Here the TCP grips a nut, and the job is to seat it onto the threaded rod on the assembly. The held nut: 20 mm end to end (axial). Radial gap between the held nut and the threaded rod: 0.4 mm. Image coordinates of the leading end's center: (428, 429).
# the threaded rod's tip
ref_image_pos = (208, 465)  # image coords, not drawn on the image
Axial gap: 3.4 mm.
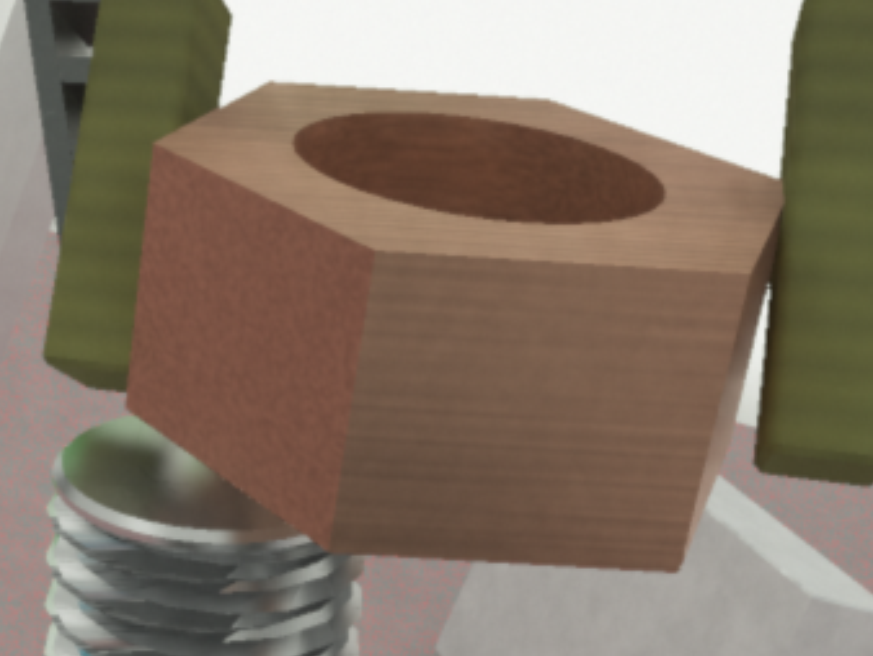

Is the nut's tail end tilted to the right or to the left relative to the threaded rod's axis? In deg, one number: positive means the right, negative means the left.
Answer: 4
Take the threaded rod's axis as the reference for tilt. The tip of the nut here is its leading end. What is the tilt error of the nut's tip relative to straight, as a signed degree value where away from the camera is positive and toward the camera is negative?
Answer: +2°
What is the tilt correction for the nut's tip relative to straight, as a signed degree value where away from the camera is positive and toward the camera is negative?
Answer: -2°
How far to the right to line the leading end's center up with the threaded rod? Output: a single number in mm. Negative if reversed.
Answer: -15.6
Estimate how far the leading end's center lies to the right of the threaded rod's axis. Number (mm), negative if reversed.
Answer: 15.6
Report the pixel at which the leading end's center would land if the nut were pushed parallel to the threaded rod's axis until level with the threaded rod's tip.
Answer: (424, 472)
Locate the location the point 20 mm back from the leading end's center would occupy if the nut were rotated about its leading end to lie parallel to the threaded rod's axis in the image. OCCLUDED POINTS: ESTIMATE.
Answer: (450, 163)
